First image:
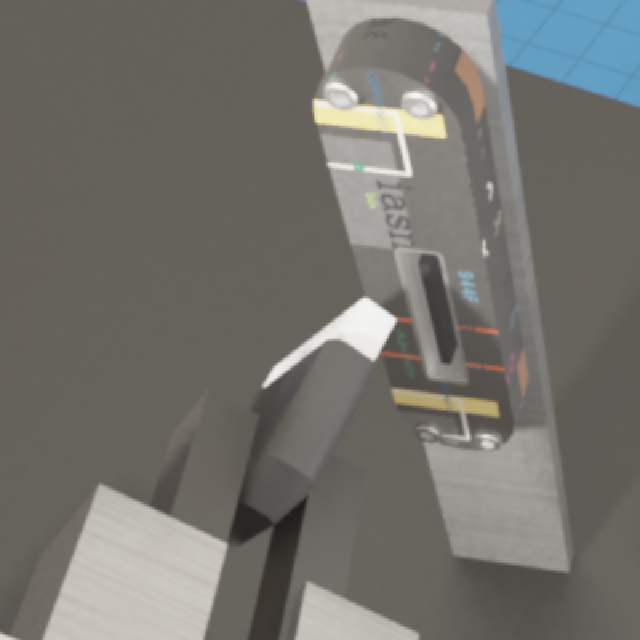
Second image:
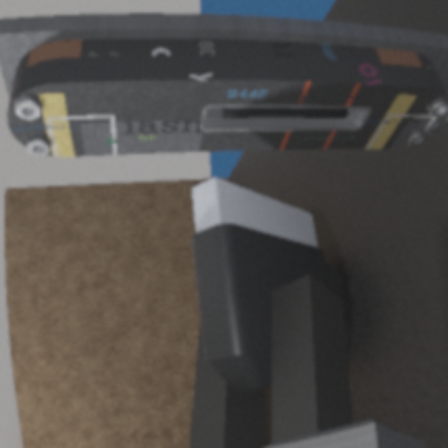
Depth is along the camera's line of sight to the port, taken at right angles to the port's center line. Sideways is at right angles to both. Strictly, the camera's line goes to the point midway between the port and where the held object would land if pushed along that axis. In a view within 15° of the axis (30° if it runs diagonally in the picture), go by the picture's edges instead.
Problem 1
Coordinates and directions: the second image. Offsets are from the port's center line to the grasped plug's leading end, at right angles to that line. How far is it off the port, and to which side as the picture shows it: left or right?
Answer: 10.0 mm to the left

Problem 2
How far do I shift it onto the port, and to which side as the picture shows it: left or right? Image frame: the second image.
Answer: 10.0 mm to the right

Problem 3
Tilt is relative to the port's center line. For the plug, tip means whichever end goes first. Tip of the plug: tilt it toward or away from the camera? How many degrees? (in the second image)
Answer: Away, 6°

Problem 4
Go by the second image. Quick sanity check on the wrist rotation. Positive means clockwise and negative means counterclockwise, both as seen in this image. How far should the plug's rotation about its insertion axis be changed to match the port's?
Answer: -40°

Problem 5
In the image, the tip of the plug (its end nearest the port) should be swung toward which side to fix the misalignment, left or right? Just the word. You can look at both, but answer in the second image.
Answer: left

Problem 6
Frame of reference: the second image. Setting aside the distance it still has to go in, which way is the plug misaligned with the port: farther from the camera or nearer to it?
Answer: Farther

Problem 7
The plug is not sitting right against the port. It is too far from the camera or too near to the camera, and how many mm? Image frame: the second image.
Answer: Too far from the camera, by 10.1 mm.

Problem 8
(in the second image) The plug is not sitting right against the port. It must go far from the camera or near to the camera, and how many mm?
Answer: Near to the camera, by 10.1 mm.
